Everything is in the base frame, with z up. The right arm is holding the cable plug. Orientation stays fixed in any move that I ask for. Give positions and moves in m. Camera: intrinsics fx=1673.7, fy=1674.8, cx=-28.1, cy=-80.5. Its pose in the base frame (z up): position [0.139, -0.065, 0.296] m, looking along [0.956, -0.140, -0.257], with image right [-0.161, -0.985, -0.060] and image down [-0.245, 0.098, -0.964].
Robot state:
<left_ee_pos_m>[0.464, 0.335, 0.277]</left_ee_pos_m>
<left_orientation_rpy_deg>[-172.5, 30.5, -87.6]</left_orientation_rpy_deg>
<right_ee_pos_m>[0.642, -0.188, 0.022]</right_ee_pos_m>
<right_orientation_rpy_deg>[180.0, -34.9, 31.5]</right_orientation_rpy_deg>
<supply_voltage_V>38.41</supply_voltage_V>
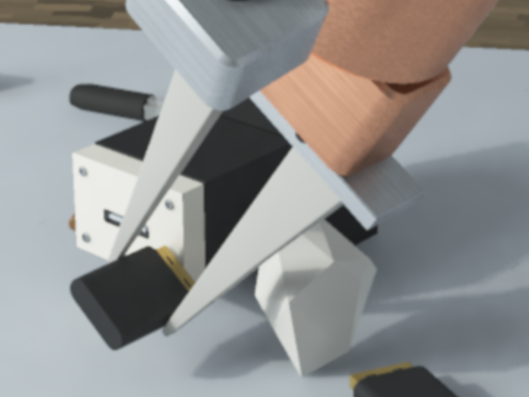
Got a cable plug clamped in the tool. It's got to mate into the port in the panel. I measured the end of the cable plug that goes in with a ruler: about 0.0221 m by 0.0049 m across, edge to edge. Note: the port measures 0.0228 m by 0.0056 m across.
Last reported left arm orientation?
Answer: [-172.5, 30.5, -87.6]
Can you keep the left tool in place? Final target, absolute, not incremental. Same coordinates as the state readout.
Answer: [0.464, 0.335, 0.277]
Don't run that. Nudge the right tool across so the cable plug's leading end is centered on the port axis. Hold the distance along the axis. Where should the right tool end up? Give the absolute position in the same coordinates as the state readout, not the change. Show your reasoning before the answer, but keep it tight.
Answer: Now at [0.642, -0.188, 0.022]
Move by [0.024, 0.015, 0.009]
x: 0.642 + 0.024 = 0.666
y: -0.188 + 0.015 = -0.173
z: 0.022 + 0.009 = 0.031
Answer: [0.666, -0.173, 0.031]
